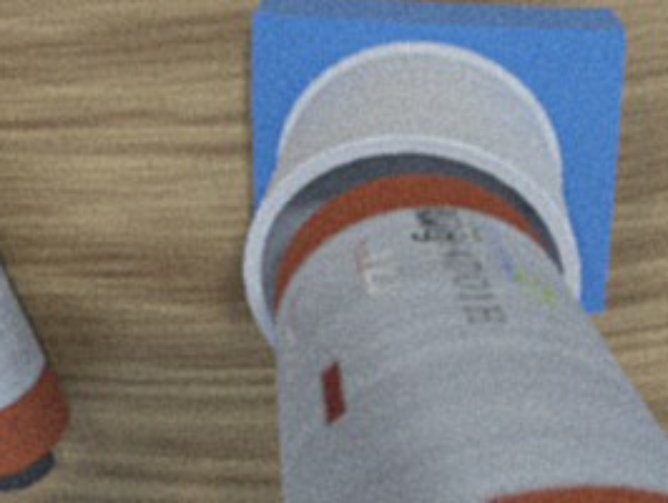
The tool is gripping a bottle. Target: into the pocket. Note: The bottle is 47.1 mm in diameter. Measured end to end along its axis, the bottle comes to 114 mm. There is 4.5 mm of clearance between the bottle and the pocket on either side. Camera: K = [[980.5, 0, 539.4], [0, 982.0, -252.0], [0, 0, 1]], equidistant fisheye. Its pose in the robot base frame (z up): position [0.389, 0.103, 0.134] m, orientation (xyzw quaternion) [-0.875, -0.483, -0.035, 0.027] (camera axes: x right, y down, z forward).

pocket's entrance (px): (411, 287)
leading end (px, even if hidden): (412, 291)
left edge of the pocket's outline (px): (259, 271)
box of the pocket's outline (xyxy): [260, 152, 563, 403]
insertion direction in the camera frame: [-0.09, 0.01, 1.00]
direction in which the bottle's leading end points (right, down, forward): [-0.26, 0.03, 0.97]
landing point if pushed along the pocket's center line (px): (414, 261)
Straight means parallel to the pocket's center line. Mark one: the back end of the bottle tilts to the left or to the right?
right
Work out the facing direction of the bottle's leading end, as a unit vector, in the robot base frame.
[-0.08, -0.15, -0.98]
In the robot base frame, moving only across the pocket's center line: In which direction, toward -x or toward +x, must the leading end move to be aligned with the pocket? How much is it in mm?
+x, 4.5 mm
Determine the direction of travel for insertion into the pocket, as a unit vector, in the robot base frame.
[0.00, 0.00, -1.00]
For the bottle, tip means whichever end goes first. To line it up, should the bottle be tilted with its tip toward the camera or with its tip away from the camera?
Tilt it 2° with its tip toward the camera.
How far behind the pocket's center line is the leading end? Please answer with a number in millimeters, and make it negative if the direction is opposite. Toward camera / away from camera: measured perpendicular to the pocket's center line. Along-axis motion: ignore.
-5.9
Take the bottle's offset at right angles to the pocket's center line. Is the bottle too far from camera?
No
